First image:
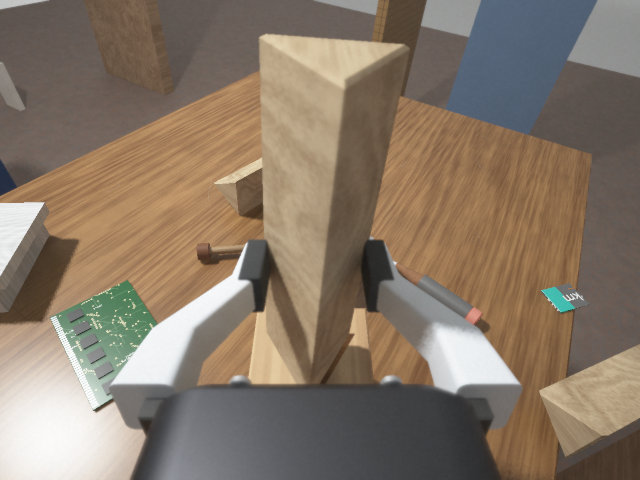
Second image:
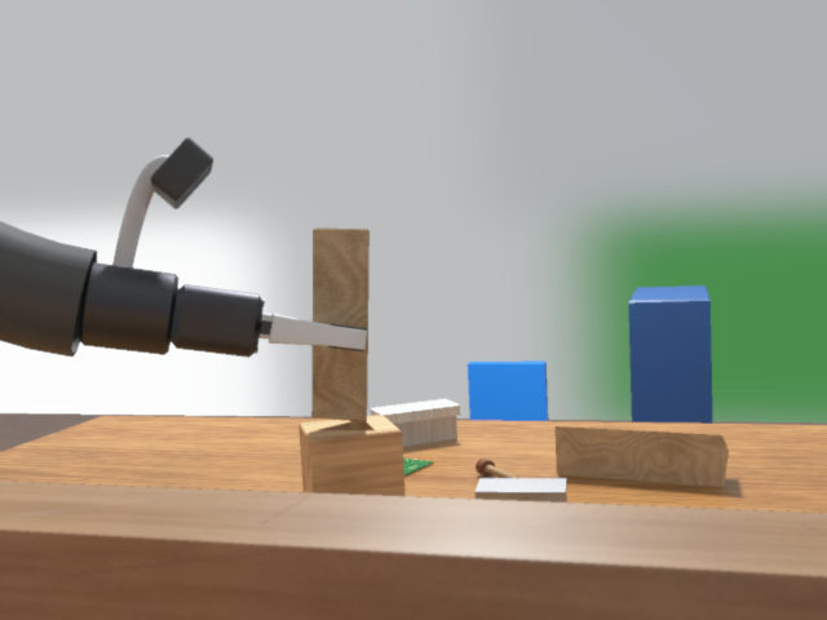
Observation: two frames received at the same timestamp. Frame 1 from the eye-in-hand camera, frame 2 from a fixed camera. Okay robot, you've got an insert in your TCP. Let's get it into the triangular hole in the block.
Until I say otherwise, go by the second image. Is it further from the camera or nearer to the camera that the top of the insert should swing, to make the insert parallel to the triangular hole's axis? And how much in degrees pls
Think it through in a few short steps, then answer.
If it were straight, the insert would be seen about 78° from end-on
It's seen about 79° from end-on
Its top leans 79 - 78 = 1° further from the camera, so its tip points nearer to the camera
Final answer: nearer, 1°
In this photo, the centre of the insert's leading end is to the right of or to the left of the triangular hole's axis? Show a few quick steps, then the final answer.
Tip at (344, 417), triangular hole at (351, 426)
Gap along the axis ≈ 6.7 mm
Pushed straight in, it lands at (345, 426)
Its miss has a component of 6.6 px to the left
Scale that way ≈ 1.36 px/mm
Offset = 6.6 / 1.36 = 4.9 mm
Final answer: left
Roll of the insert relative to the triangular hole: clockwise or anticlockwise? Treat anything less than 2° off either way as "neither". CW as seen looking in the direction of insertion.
neither
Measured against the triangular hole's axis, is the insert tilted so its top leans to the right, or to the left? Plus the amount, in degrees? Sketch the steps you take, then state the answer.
Tip at (344, 417)
50 mm back along its center line: (345, 350)
If it were straight, that would be at (340, 350)
The difference has a component of 4.6 px to the right
At about 1.36 px/mm, that's 4.6 / 1.36 = 3.4 mm
Its top leans asin(3.4 / 50) = 4° that way, so its tip points to the left
Final answer: right, 4°
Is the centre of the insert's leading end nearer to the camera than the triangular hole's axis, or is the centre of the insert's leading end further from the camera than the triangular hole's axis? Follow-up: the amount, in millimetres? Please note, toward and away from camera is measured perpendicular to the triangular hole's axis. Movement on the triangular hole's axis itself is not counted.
further, 2.1 mm
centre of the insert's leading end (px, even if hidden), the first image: (307, 355)
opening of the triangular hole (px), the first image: (312, 354)
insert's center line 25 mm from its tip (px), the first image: (310, 324)
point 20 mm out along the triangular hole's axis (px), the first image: (315, 333)
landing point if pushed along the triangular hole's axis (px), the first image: (306, 362)
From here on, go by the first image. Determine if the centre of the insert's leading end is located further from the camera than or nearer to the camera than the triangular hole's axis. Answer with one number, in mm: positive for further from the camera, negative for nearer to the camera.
-4.7
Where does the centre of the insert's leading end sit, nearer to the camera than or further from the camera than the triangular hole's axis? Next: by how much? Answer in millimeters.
nearer, 4.7 mm
